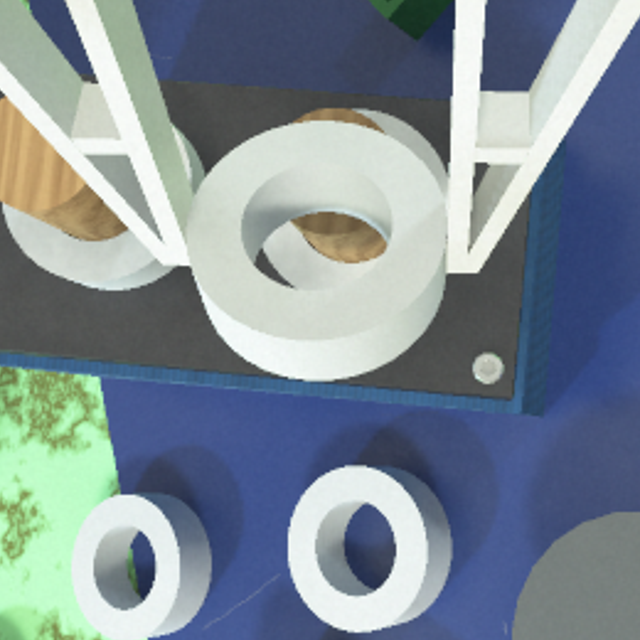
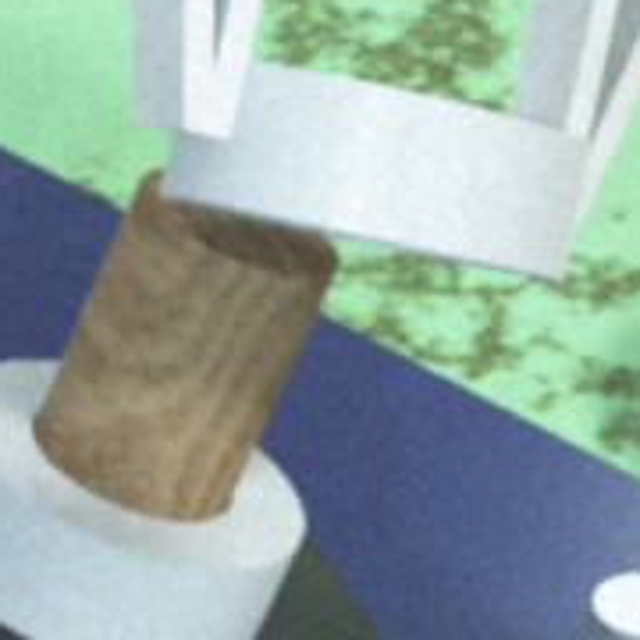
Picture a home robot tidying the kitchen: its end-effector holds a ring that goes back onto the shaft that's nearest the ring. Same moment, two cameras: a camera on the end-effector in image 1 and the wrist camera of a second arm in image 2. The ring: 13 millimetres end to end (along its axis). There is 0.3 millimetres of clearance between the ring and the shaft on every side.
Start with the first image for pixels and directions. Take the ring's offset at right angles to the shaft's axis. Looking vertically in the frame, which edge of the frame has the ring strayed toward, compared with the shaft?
The bottom edge
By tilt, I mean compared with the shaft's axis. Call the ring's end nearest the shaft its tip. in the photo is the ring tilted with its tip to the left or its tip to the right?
left
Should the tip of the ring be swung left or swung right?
It should be swung right.
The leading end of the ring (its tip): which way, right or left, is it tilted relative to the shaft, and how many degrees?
Left, 2.7°
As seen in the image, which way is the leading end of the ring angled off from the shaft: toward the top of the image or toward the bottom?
bottom
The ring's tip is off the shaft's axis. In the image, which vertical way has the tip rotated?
Down
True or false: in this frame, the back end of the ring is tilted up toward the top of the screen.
True
